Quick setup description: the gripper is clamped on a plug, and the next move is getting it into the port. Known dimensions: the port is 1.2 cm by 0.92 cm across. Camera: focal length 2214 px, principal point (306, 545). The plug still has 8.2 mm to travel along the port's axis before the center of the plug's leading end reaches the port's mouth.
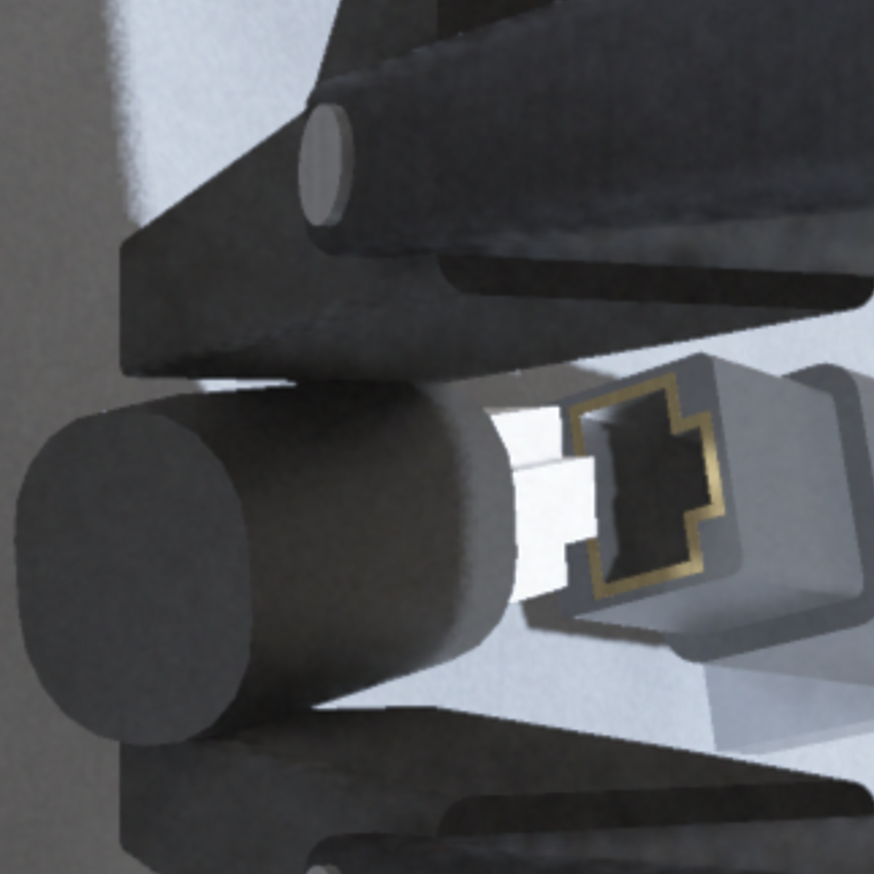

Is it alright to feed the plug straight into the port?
No. Tilt the plug's back end 10° up in the image and 14° away from the camera, pivoting on its tip. Roll it 14° counterclockwise, as seen from its back end. Move the plug 2.3 mm up in the image and 3.1 mm toward the camera. Then push it straight in.
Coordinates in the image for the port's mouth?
(634, 486)
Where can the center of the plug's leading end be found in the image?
(518, 496)
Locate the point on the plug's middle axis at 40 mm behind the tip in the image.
(171, 570)
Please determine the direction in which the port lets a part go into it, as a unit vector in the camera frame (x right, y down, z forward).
[0.67, 0.11, 0.73]
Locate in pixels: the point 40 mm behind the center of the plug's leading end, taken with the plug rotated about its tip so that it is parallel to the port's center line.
(56, 399)
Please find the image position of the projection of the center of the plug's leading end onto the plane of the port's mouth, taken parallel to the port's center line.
(590, 511)
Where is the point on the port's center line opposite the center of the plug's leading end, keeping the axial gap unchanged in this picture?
(563, 470)
